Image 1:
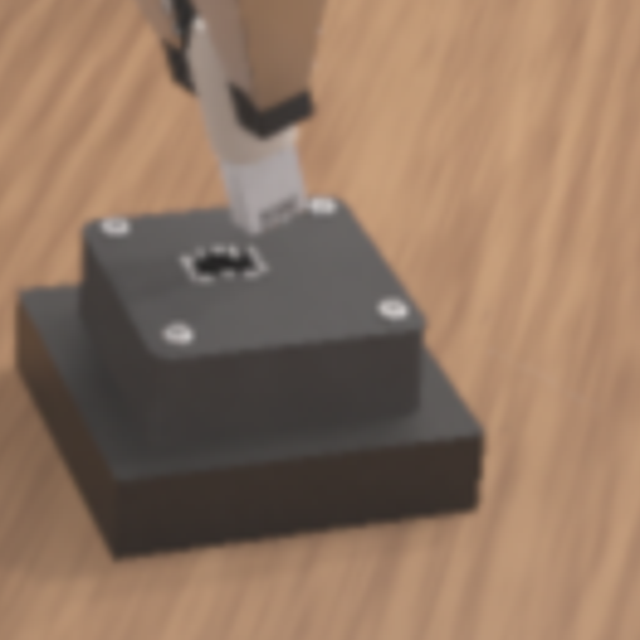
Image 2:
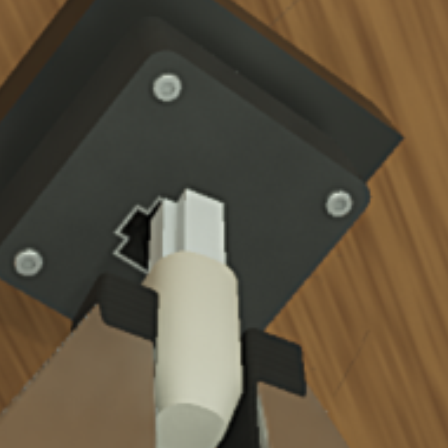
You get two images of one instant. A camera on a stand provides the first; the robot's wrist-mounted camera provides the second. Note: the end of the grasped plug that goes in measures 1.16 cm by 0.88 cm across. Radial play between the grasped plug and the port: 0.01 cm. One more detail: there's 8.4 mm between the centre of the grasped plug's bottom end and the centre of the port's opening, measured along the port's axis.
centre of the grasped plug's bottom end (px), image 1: x=271, y=215
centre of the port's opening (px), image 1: x=224, y=265
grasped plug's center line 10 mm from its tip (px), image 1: x=260, y=167
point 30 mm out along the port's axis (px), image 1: x=232, y=113
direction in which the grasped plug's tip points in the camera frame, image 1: [0.14, 0.84, 0.53]
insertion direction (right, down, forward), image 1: [-0.11, 0.87, 0.48]
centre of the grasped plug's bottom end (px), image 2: x=188, y=220
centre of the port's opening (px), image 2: x=154, y=236
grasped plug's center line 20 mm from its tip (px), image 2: x=187, y=312
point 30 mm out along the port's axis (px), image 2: x=185, y=345
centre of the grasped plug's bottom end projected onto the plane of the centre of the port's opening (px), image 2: x=179, y=195
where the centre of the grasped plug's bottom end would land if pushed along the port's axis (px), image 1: x=268, y=257

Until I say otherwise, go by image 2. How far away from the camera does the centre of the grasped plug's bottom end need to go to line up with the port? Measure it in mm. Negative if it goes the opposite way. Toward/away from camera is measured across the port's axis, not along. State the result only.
5.9

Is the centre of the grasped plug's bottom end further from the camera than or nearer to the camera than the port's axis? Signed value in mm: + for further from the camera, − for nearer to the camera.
-5.9

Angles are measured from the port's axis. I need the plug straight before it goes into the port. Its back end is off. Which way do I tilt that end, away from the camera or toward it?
Toward the camera.

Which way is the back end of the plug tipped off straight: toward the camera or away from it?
The back end is tipped away from the camera.

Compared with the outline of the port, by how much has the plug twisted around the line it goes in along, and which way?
Anticlockwise, 13.5°.

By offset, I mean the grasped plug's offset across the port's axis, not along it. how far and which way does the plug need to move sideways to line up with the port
6.3 mm left

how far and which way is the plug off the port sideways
6.3 mm right
